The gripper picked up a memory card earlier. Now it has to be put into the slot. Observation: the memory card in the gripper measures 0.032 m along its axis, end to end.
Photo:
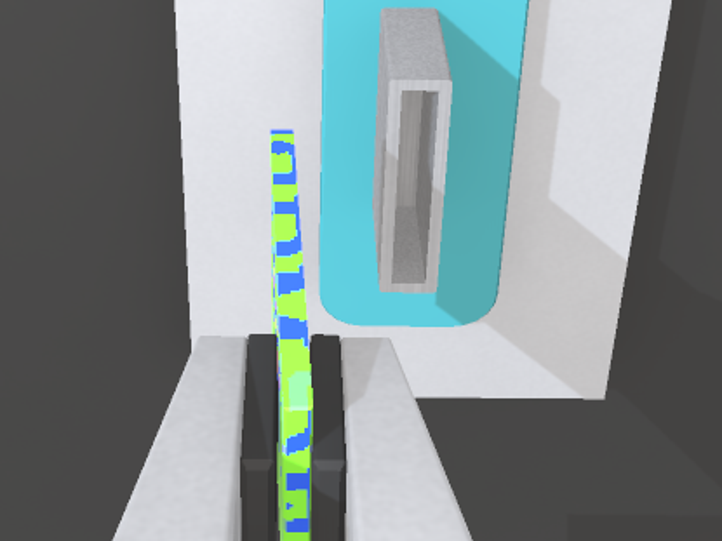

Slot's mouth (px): (414, 191)
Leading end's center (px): (282, 228)
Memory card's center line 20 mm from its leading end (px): (290, 393)
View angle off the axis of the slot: 40.1°
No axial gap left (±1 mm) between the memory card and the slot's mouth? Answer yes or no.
No
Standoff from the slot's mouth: 8.8 mm
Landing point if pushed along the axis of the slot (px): (283, 170)
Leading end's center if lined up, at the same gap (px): (421, 250)
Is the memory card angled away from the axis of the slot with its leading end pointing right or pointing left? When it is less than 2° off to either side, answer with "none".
Left
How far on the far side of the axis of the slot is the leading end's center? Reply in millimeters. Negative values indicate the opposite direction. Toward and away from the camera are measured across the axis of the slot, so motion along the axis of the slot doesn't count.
-3.6
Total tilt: 2.8°
